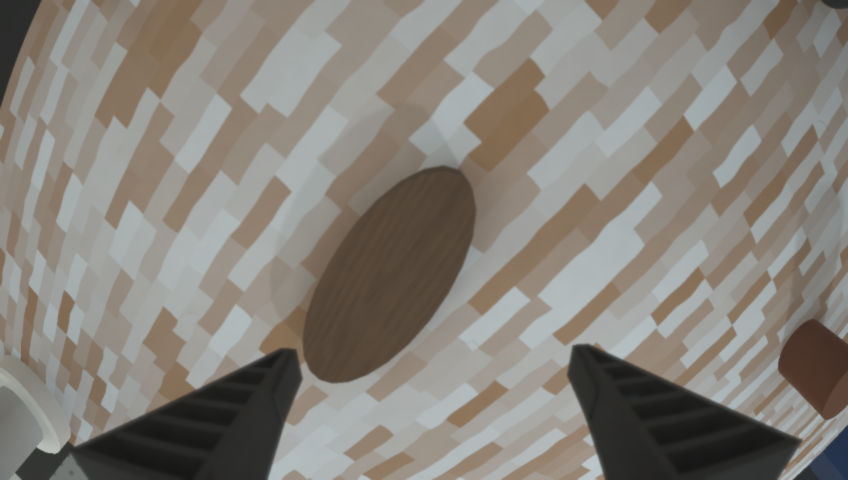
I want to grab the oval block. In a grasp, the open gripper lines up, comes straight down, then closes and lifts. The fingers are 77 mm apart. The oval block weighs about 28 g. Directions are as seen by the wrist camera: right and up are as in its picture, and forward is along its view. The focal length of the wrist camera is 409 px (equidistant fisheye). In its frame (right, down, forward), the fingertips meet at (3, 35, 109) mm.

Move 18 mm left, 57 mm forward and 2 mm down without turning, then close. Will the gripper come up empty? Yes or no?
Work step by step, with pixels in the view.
Open fingertips: (298, 327) and (480, 327)
Their height above the table: 6 mm
Way in: clear.
The fingers overlap it by 6 mm from their tips.
Width at the pads: 47 mm
Once gripped, the pads press on it about 15° from head-on.
Weight: about 28 g
Center of mass: (382, 284), 23 mm horizontally from the middle of where it's gripped
The pads can hold that.
Answer: No

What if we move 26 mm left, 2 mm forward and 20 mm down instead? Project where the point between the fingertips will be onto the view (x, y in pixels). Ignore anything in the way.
(345, 426)

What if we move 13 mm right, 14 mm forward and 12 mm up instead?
(476, 314)

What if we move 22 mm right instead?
(512, 364)

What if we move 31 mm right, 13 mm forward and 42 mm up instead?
(535, 215)
